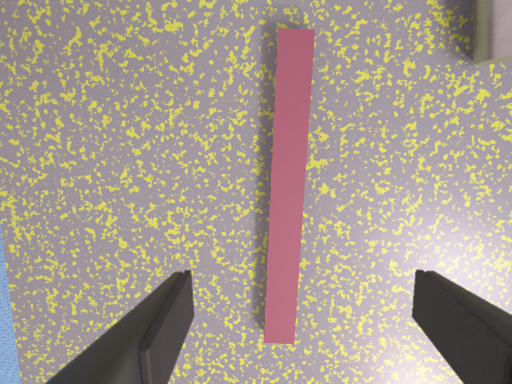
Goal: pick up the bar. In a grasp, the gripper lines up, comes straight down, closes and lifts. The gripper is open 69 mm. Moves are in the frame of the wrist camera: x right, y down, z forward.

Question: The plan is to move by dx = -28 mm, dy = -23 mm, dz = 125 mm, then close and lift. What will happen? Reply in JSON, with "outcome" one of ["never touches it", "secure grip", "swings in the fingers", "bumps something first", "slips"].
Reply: {"outcome": "bumps something first"}
